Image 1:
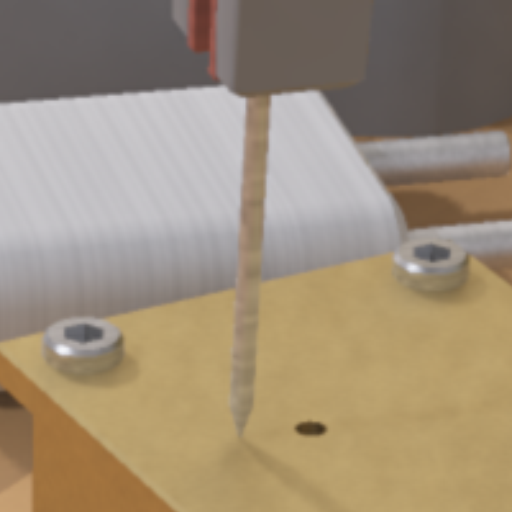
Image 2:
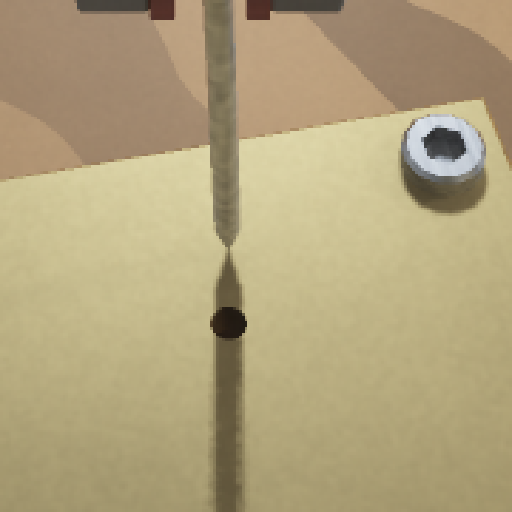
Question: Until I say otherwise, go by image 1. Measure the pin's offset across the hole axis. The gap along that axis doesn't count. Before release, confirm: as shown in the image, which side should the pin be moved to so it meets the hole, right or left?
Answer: Right

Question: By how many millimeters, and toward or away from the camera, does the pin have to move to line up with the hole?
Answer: 2 mm away from the camera.

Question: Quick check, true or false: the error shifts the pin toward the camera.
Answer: True

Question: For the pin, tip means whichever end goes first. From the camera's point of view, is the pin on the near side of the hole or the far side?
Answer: The near side.

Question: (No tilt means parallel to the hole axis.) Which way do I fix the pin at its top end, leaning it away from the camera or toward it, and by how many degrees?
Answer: Away from the camera, 2°

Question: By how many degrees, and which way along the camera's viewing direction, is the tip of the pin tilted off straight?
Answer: 2° away from the camera

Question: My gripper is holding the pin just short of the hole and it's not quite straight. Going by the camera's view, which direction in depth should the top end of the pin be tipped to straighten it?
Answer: Away from the camera
